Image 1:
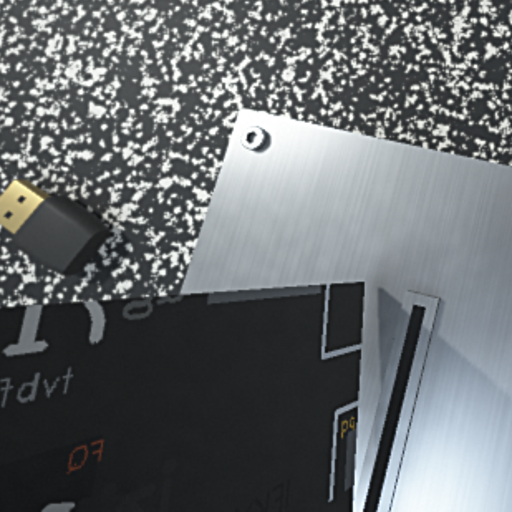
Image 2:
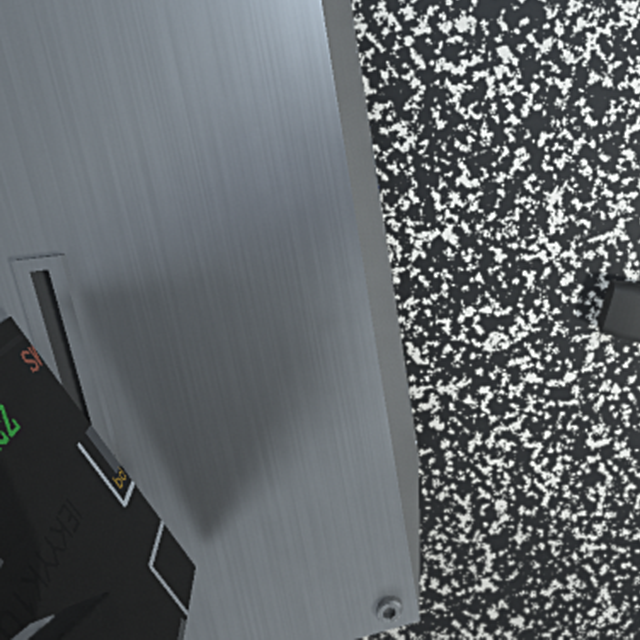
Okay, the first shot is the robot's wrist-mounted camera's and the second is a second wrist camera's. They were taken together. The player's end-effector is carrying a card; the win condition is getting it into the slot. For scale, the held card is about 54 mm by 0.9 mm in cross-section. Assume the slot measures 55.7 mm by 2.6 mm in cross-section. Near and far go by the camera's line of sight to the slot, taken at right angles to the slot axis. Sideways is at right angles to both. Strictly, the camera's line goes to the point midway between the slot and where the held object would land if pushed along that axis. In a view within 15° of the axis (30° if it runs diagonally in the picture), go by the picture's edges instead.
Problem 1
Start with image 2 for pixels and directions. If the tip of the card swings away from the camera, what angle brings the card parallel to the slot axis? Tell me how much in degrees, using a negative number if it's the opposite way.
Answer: -11

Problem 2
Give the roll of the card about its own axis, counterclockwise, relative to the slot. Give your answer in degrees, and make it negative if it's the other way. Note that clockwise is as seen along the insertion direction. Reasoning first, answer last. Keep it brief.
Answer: Across its tip, its midline runs from (13, 325) to (189, 562)
Matched to the slot, that would run from (68, 309) to (146, 582)
So it's rolled about 15° counterclockwise
Answer: 15

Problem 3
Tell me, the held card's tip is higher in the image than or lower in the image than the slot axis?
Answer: Lower

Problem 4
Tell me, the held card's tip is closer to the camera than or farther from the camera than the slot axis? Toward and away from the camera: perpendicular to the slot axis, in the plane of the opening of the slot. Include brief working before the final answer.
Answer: Image 2: tip at (109, 454), slot at (83, 428)
Image 1: tip at (354, 442), slot at (381, 464)
Let g be the gap along the axis, d the offset away from image 2's camera, and s the offset downward in image 2
s ≈ 5.9 mm
In image 2 it looks 0.8 mm out along the axis: 0.61 g + 0.79 d - 0.03 s = 0.8
In image 1 it looks 0.3 mm out along the axis: 0.47 g - 0.77 d - 0.43 s = 0.3
Solving: g = 3.6 mm, d = -1.5 mm
Answer: Closer
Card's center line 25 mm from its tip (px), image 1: (242, 506)
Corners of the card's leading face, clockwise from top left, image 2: (10, 326), (17, 323), (192, 560), (186, 563)
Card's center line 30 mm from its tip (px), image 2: (40, 589)
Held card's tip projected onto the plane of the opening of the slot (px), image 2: (121, 442)
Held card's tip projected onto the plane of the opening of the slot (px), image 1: (362, 434)

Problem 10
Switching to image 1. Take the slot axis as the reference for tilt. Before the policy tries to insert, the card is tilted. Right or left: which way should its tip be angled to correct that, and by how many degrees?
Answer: Left, 13 degrees
